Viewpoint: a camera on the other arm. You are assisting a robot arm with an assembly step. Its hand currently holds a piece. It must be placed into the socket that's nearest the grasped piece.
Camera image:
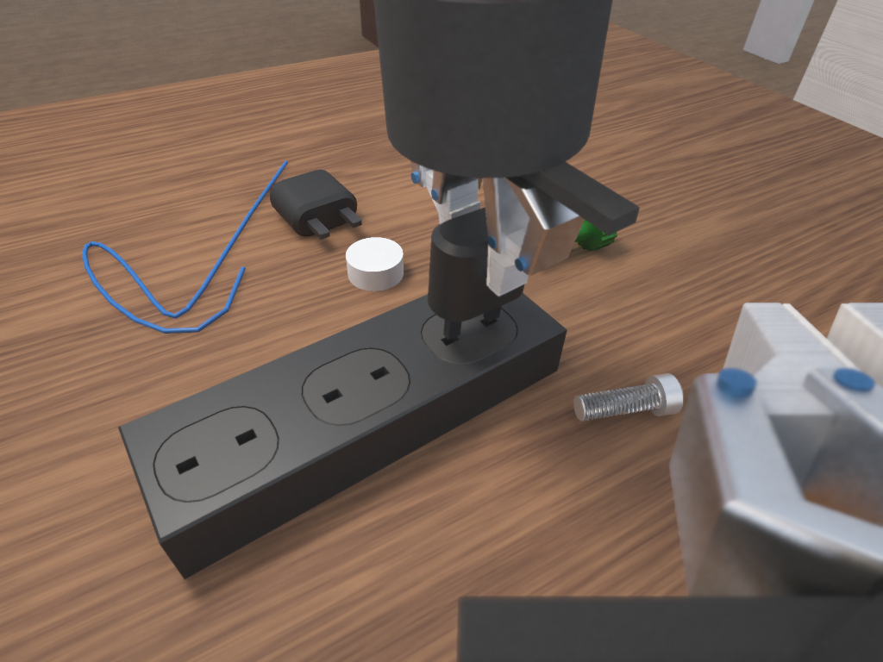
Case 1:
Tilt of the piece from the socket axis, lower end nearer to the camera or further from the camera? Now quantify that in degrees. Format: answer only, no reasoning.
2.0° further
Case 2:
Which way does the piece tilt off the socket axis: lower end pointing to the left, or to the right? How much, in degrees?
2.5° left
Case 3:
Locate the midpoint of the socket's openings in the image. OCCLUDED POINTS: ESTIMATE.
[469, 330]
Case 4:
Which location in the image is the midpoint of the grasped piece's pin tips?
[471, 326]
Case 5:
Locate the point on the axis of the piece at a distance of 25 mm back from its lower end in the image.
[477, 285]
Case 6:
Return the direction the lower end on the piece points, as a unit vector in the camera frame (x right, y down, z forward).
[-0.06, 0.69, 0.72]
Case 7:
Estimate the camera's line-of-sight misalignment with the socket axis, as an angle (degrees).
46.0
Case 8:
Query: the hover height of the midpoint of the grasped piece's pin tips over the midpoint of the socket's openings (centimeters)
0.19
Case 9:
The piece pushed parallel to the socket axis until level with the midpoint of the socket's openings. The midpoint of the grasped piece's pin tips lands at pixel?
[471, 329]
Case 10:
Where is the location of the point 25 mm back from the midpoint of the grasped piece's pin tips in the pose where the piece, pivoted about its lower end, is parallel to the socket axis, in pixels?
[475, 283]
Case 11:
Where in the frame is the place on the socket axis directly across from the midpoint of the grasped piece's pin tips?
[469, 327]
